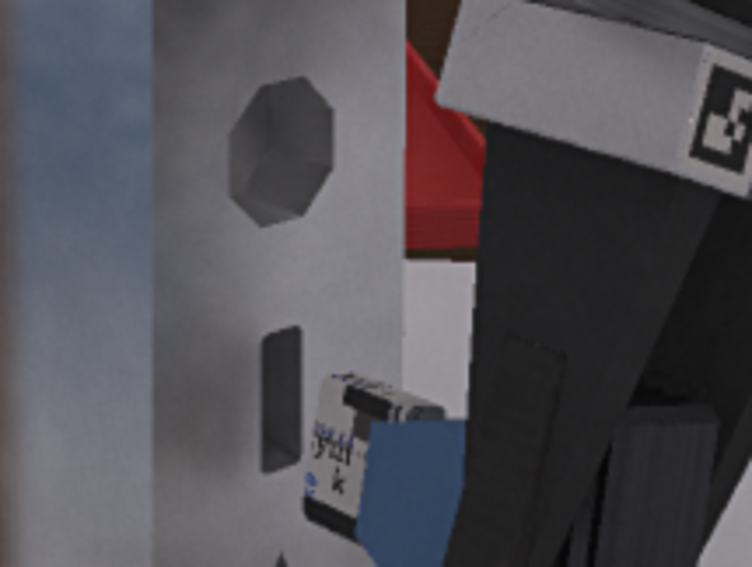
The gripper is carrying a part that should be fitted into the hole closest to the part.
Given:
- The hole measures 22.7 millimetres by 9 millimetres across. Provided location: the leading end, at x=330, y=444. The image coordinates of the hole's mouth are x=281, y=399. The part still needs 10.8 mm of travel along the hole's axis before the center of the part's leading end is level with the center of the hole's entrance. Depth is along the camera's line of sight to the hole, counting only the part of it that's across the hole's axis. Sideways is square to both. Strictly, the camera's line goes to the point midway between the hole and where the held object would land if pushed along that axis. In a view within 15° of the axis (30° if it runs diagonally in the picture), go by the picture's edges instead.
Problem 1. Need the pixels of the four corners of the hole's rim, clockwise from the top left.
x=260, y=336, x=302, y=322, x=302, y=462, x=259, y=477

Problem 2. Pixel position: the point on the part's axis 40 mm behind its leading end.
x=537, y=536

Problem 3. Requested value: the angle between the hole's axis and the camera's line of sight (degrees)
48°

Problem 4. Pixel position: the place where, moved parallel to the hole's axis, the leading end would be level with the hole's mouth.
x=280, y=421

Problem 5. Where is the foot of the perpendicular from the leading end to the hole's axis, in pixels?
x=331, y=422

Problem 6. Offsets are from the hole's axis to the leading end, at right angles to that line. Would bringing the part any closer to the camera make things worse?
No

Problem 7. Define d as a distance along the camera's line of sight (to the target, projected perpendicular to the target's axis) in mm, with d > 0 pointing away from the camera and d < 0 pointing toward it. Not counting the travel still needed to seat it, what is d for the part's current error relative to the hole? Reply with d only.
1.7

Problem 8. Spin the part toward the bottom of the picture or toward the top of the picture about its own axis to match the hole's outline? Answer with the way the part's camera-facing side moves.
down

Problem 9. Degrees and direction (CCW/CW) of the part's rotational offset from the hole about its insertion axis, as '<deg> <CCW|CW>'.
13 CW

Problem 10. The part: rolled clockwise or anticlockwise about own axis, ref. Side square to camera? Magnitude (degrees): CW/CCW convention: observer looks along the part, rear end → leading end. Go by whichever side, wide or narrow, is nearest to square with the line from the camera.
anticlockwise, 18°
